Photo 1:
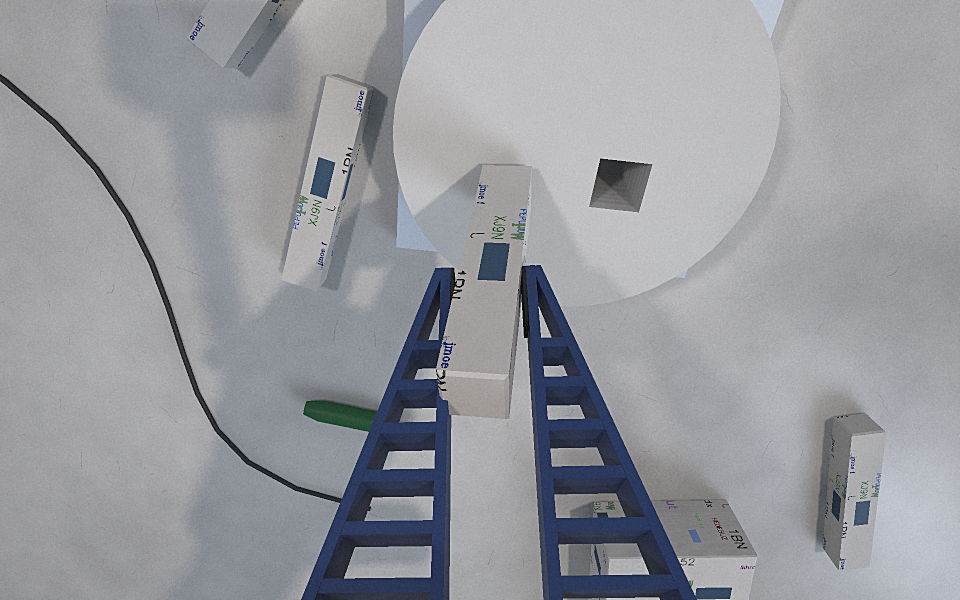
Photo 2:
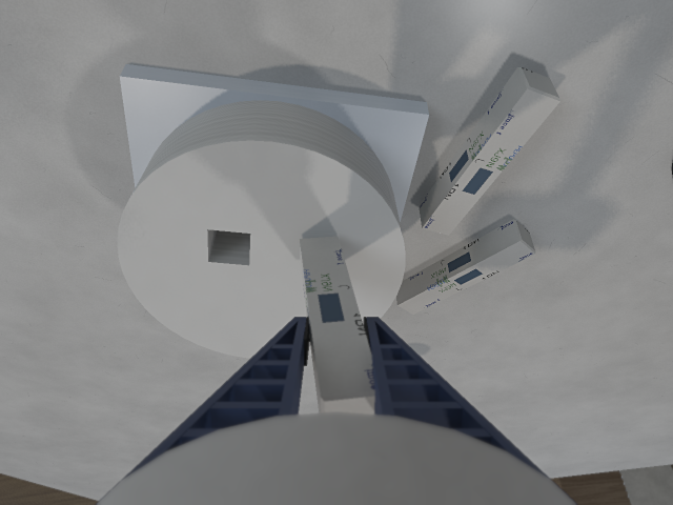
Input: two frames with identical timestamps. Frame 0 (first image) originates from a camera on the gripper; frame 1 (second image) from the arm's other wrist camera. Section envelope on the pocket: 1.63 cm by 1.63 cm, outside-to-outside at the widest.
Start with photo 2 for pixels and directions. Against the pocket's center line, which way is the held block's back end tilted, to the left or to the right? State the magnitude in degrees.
4.2° right
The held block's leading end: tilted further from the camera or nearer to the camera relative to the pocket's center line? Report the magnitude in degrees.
10.4° further
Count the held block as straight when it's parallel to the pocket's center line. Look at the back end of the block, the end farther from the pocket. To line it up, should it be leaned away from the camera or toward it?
Away
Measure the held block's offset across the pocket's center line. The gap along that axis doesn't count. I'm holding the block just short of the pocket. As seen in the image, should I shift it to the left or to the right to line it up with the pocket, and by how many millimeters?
To the left, 35.2 mm
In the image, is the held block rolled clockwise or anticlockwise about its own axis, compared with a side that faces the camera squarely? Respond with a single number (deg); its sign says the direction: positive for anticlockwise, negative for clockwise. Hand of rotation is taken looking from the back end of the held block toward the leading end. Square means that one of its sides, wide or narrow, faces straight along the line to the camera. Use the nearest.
-7.9
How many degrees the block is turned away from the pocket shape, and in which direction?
7.9° counterclockwise
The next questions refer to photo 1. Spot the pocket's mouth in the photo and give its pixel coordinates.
(620,186)
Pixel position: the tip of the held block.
(507,185)
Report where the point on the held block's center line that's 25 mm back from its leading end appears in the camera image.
(499,233)
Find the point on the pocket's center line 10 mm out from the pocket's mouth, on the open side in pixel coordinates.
(625,199)
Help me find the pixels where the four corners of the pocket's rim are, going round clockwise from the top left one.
(600,158), (652,164), (638,212), (588,206)
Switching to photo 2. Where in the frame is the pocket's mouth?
(229,248)
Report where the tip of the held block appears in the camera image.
(319,253)
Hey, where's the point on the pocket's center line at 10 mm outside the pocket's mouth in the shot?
(225,264)
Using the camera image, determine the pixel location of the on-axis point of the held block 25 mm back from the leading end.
(326,288)
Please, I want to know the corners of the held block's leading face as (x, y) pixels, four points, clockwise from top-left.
(301,239), (335,237), (336,266), (303,269)
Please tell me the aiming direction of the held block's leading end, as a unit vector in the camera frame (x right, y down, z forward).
[-0.13, -0.49, 0.86]
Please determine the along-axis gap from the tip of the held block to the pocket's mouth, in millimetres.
1.9
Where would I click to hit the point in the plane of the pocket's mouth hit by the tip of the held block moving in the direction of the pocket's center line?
(319,250)
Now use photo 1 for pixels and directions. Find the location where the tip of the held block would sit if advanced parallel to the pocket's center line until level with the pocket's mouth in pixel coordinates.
(507,182)
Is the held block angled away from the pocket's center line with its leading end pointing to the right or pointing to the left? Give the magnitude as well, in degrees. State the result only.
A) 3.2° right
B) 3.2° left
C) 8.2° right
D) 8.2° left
C
